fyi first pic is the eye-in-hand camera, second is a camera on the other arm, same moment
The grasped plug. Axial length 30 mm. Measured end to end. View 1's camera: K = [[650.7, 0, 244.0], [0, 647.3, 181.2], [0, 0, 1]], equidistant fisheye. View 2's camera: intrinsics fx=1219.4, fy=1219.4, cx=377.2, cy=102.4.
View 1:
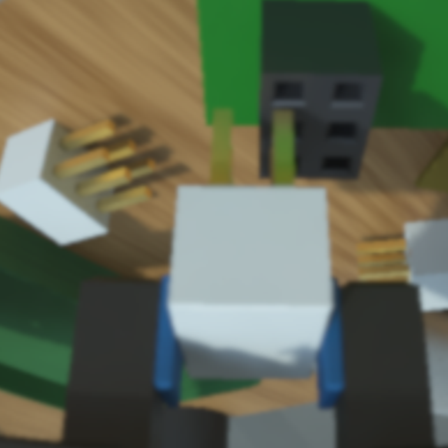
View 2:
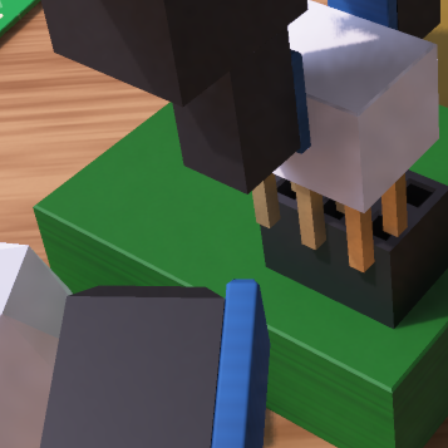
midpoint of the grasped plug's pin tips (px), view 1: (252, 151)
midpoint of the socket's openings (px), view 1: (315, 132)
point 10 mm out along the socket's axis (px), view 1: (318, 190)
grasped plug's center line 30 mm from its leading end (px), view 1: (249, 349)
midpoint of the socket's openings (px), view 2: (352, 189)
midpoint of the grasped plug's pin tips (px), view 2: (331, 224)
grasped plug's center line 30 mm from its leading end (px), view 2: (315, 46)
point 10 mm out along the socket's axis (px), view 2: (348, 135)
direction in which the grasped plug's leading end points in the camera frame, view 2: [0.04, 0.79, 0.61]
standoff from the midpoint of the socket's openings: 1.4 mm
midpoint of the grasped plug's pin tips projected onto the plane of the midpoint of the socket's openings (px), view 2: (332, 232)
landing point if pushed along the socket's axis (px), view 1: (252, 143)
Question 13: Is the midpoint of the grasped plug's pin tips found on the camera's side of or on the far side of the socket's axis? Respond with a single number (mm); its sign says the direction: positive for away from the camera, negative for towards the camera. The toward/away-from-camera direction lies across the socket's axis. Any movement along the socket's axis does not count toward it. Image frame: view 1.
2.3
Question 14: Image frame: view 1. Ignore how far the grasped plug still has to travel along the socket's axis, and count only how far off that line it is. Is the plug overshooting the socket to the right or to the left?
left
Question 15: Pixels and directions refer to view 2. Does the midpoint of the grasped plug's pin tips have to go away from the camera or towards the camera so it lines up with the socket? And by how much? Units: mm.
away, 8.7 mm
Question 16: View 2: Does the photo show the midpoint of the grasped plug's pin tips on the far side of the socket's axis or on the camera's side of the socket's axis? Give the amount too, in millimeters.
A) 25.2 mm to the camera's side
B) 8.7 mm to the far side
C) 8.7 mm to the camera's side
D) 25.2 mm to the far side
C
